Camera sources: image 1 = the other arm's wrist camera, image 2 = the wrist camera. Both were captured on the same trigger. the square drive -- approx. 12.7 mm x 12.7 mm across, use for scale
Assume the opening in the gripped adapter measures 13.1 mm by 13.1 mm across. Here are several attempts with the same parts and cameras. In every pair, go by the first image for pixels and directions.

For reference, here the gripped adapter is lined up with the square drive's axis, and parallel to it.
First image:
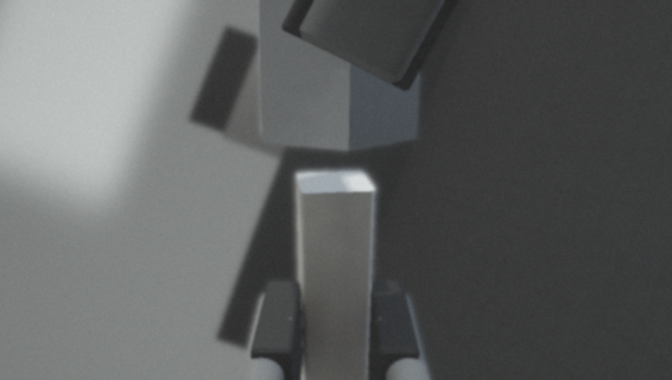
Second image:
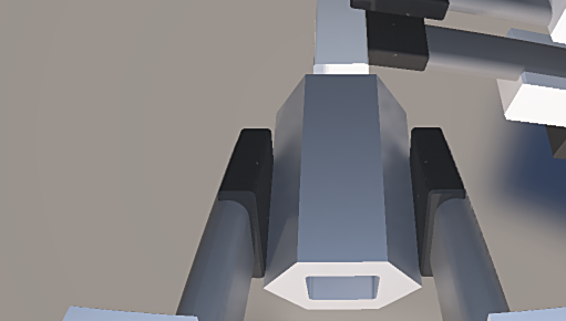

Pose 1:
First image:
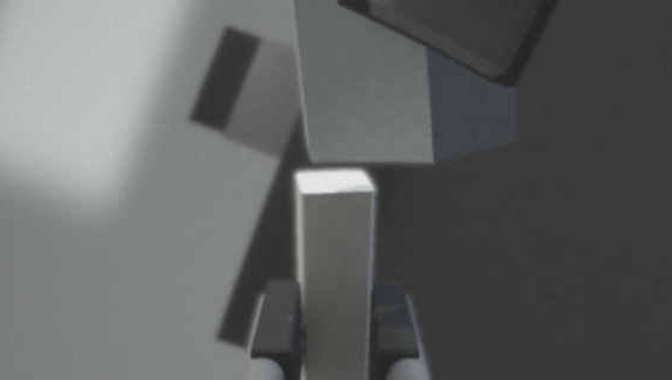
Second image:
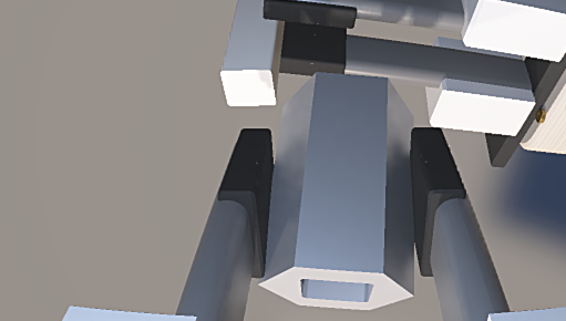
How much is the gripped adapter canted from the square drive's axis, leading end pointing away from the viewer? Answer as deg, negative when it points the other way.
-3
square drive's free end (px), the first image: (333, 181)
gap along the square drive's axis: 12.7 mm
